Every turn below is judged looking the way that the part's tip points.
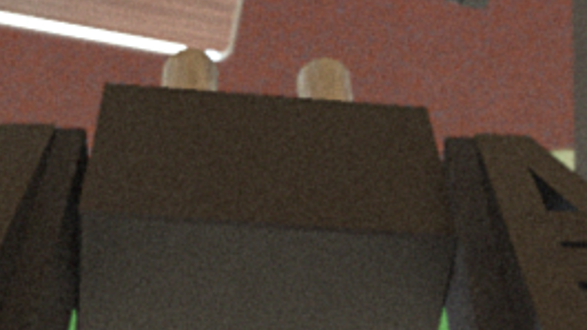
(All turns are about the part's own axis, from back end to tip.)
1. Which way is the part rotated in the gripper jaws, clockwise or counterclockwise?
Clockwise
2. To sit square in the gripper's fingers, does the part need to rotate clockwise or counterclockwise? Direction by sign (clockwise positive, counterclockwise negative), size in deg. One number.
-5
